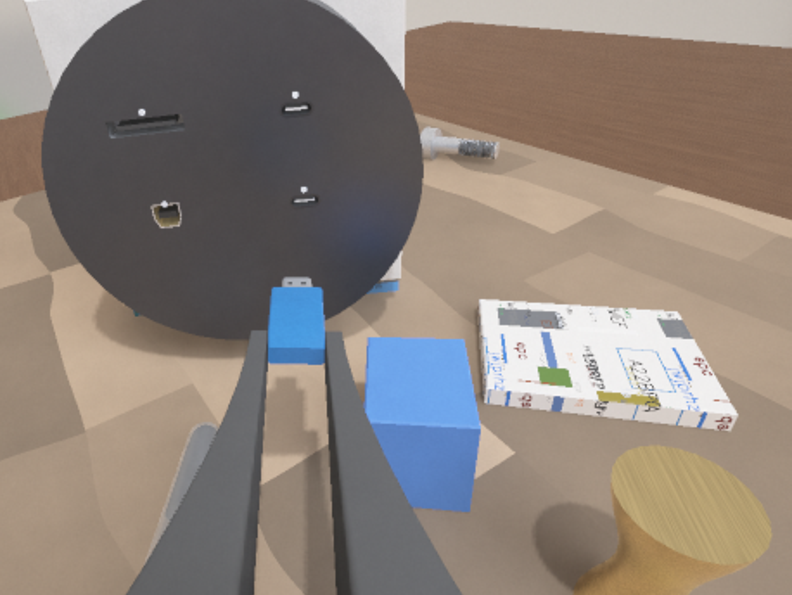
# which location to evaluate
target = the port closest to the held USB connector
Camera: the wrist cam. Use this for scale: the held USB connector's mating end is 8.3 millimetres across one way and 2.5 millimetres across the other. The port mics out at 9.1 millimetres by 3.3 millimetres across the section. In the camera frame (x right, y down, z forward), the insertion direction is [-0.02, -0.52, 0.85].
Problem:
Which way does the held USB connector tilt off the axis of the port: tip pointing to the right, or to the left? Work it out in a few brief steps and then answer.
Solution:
Tip at [296, 280]
30 mm back along its center line: [296, 347]
If it were straight, that would be at [302, 351]
The difference has a component of 5.5 px to the left
At about 4.27 px/mm, that's 5.5 / 4.27 = 1.3 mm
Its back end leans asin(1.3 / 30) = 2° that way, so its tip points to the right
Answer: Right

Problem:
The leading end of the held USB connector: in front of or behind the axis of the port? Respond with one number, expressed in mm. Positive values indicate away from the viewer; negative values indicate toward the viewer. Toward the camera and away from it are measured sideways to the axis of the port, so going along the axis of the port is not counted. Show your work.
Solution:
Tip at [296, 280], port at [304, 201]
Gap along the axis ≈ 38.0 mm
Pushed straight in, it lands at [292, 220]
Its miss has a component of 17.4 px away from the viewer
Scale that way ≈ 2.65 px/mm
Offset = 17.4 / 2.65 = 6.6 mm
Answer: 6.6

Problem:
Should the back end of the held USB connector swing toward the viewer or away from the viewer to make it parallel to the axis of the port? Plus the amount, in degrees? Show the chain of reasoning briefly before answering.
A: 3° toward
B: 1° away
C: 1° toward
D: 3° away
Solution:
If it were straight, the held USB connector would be seen about 34° from end-on
It's seen about 31° from end-on
Its back end leans 34 - 31 = 3° toward the viewer, so its tip points away from the viewer
Answer: D

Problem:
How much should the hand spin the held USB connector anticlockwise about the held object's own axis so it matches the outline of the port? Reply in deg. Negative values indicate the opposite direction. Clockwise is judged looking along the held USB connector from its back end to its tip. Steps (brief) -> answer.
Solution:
Across its tip, its midline runs from [282, 280] to [311, 281]
Matched to the port, that would run from [282, 282] to [311, 279]
So it's rolled about 6° clockwise
Answer: 6

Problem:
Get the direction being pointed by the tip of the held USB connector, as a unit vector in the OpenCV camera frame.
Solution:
[0.03, -0.49, 0.87]

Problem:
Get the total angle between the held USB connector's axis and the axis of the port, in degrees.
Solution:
4
